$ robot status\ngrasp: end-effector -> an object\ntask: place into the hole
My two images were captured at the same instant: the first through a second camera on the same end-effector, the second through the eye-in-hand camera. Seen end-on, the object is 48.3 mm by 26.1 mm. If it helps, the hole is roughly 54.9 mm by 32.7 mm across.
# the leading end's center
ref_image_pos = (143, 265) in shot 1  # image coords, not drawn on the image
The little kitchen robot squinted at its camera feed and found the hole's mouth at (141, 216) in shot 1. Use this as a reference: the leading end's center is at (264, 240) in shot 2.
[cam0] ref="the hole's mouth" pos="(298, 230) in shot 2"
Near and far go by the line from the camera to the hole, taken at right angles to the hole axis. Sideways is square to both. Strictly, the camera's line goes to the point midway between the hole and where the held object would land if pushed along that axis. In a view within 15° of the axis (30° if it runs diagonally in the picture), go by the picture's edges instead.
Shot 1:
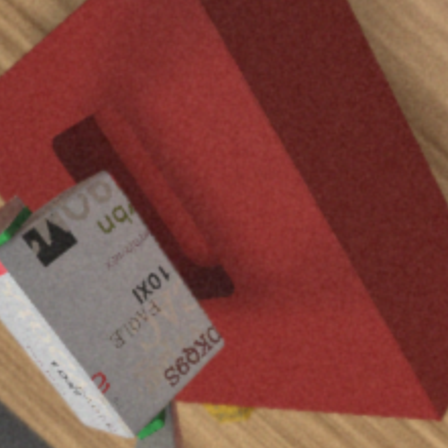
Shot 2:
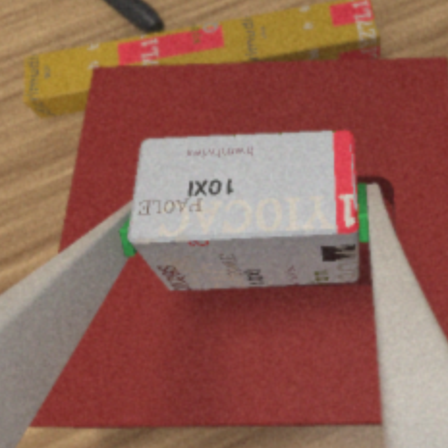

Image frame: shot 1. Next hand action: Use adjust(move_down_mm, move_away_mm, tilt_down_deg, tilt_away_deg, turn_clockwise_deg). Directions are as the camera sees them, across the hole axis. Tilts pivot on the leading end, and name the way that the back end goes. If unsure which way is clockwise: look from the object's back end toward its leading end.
adjust(-8.9, 4.1, 4, -6, 3)
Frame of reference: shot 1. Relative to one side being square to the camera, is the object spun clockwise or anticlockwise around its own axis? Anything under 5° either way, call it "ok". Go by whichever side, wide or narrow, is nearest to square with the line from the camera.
Clockwise
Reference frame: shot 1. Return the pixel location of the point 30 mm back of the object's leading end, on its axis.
(48, 347)
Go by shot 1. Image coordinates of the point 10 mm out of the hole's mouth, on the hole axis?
(116, 240)
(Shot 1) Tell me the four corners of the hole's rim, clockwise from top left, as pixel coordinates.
(45, 141), (113, 101), (241, 295), (163, 304)
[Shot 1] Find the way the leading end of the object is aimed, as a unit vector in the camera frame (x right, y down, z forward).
[0.65, -0.60, 0.47]
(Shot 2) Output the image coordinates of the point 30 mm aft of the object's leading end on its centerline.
(246, 185)
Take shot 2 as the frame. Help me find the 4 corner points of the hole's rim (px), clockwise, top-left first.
(207, 179), (393, 175), (397, 285), (197, 288)
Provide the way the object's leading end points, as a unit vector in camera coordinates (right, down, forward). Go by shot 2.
[0.00, 0.49, 0.87]
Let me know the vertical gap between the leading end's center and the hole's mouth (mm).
11.9 mm
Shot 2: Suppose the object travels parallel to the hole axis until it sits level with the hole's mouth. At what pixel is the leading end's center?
(271, 252)
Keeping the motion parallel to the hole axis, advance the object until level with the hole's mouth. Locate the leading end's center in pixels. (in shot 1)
(173, 236)
